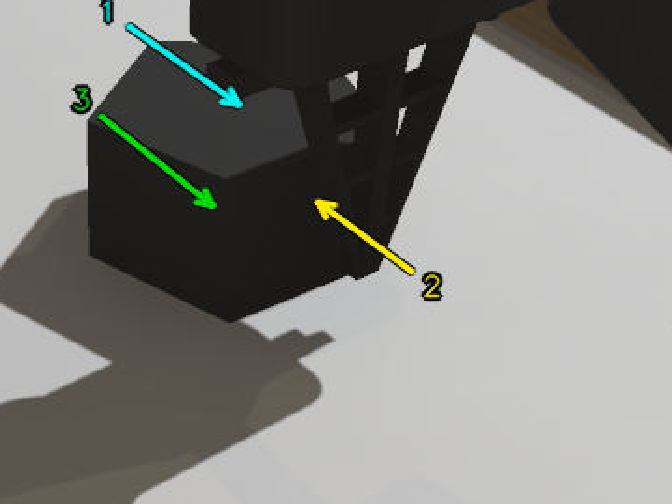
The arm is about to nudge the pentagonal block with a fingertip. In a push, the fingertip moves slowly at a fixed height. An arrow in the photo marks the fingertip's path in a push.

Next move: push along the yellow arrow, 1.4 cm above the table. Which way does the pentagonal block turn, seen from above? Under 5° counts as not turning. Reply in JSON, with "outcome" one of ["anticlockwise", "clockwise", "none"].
{"outcome": "anticlockwise"}

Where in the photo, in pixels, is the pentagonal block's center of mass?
(233, 169)

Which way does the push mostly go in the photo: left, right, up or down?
left

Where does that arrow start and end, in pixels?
From (411, 271) to (318, 202)
